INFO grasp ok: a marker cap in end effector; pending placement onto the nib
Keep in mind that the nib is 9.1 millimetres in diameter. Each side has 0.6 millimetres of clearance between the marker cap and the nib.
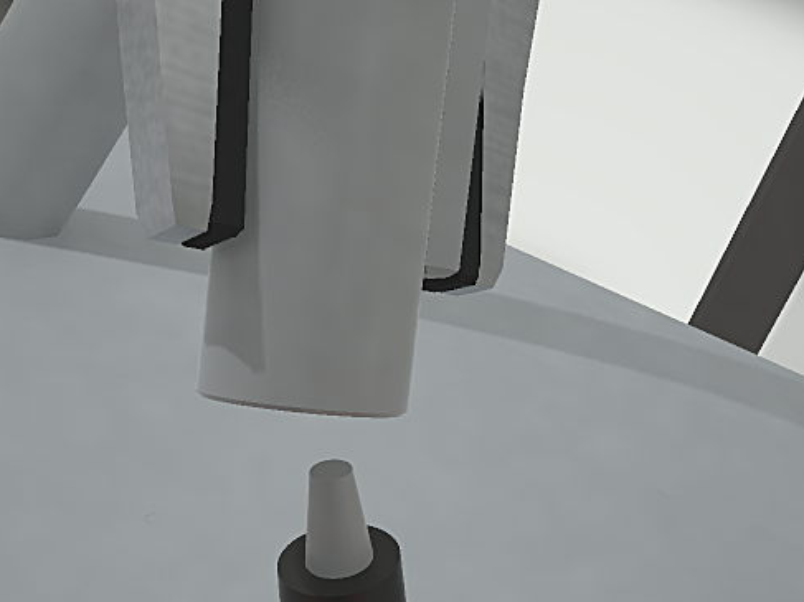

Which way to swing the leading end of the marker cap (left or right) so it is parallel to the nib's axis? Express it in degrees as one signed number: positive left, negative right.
-12
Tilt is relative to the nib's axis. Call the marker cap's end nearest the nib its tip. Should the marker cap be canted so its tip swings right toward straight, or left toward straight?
Right
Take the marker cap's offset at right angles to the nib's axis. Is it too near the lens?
No
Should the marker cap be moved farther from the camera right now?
No
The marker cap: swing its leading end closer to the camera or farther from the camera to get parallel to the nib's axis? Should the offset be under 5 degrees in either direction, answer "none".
farther
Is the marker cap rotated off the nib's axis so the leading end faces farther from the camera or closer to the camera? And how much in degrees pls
20 degrees closer
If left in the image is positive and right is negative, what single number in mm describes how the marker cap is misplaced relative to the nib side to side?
+1.2 mm
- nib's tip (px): (330, 469)
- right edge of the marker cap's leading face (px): (406, 414)
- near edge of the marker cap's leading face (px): (312, 414)
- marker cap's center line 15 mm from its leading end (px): (331, 168)
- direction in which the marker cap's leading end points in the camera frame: [-0.12, 0.99, 0.02]
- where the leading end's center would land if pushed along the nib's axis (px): (310, 462)
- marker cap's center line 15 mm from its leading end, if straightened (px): (277, 161)
